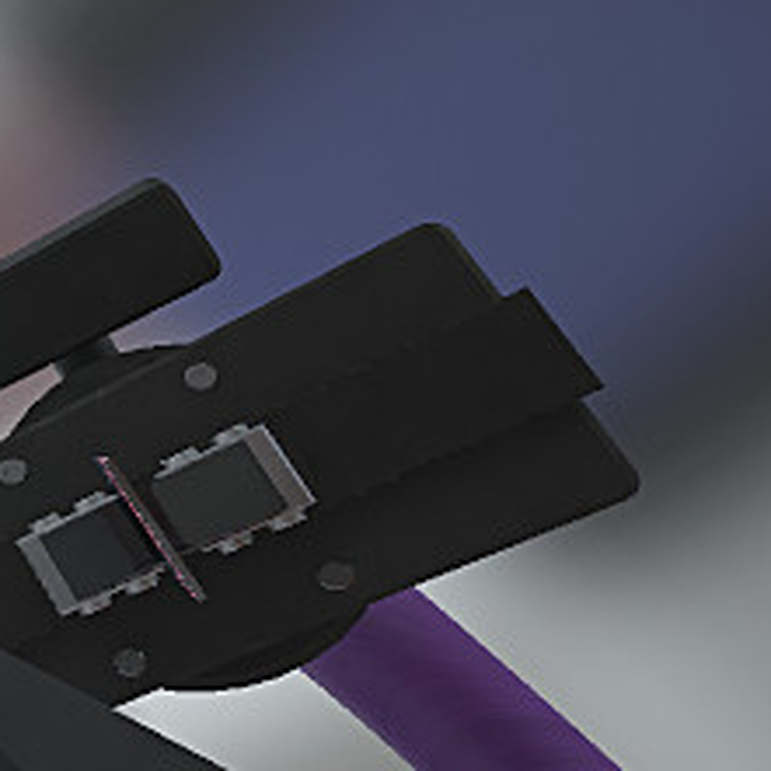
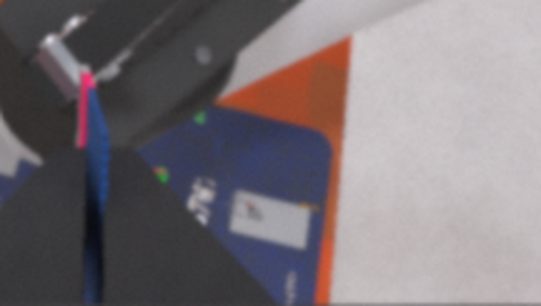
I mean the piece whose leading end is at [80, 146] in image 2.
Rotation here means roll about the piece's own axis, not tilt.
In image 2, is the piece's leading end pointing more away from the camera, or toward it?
away
